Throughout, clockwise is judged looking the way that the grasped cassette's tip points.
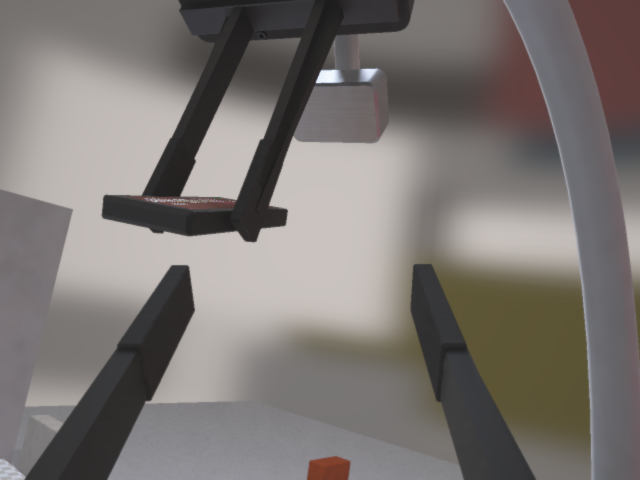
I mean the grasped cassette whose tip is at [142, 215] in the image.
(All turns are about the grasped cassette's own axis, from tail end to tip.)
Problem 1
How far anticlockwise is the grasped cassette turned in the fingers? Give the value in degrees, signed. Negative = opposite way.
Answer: 6
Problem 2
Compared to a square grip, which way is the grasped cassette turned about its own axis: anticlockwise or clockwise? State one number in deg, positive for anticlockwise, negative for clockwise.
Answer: 6
